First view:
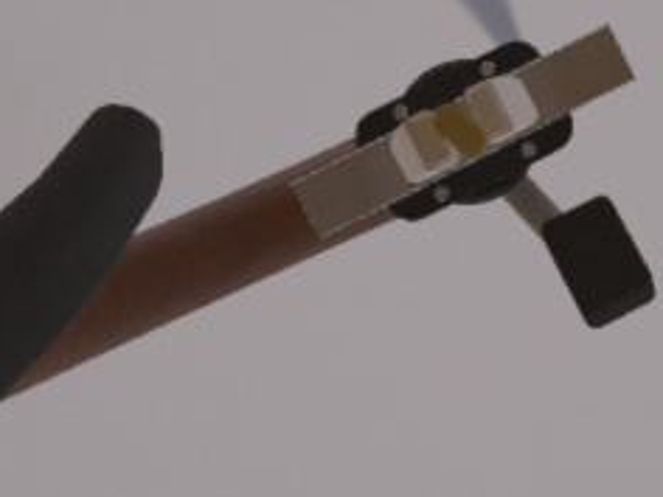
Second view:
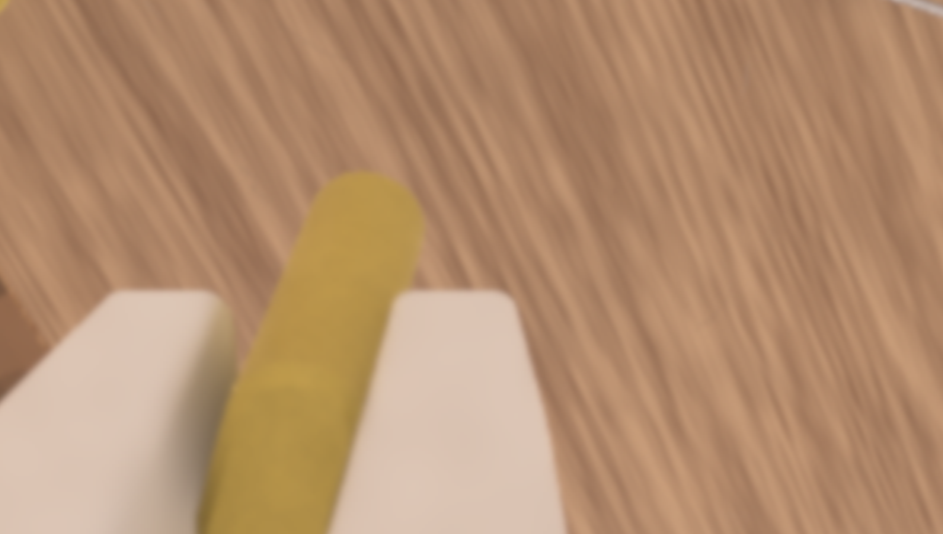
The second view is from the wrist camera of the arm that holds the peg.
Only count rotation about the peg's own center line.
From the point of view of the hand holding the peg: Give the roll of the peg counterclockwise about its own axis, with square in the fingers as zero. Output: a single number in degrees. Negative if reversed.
-19
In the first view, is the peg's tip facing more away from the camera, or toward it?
toward
